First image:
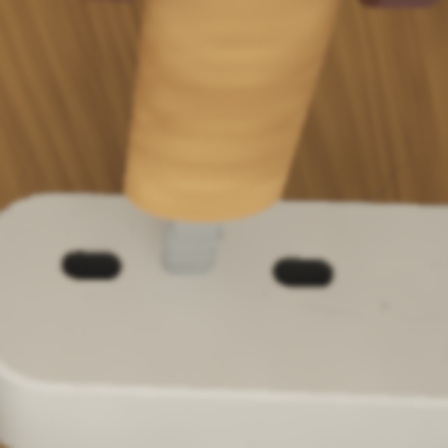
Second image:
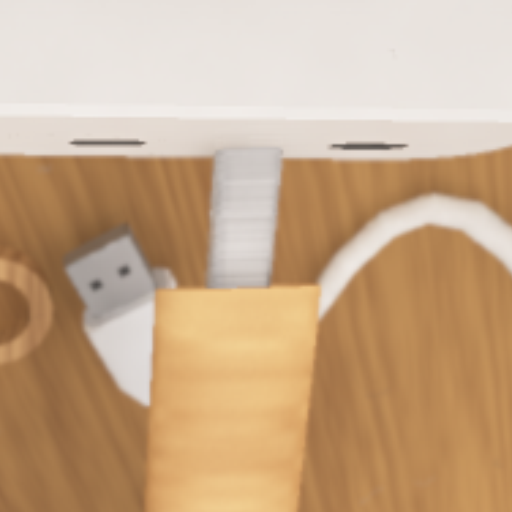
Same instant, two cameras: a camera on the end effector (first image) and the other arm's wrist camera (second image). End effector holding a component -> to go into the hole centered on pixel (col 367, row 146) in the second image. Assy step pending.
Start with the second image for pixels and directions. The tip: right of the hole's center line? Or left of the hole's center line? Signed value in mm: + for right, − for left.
-10.5
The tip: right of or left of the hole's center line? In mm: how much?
Left, 10.5 mm
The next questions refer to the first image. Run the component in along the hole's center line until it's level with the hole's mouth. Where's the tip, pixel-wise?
(186, 265)
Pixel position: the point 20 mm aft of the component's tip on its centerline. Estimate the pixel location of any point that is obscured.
(214, 134)
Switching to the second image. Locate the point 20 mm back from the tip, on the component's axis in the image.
(231, 368)
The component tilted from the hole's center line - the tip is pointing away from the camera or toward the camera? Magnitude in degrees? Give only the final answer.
Toward, 3°
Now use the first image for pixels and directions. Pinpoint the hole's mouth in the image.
(91, 265)
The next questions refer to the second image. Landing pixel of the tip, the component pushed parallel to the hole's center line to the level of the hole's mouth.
(249, 145)
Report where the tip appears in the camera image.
(248, 149)
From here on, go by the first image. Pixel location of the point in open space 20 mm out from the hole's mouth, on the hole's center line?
(110, 141)
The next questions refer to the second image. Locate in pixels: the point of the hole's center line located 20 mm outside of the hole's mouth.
(334, 368)
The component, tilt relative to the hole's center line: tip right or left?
Left
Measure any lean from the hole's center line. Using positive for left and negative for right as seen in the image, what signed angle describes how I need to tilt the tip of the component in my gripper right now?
-2°
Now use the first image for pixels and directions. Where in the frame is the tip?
(187, 264)
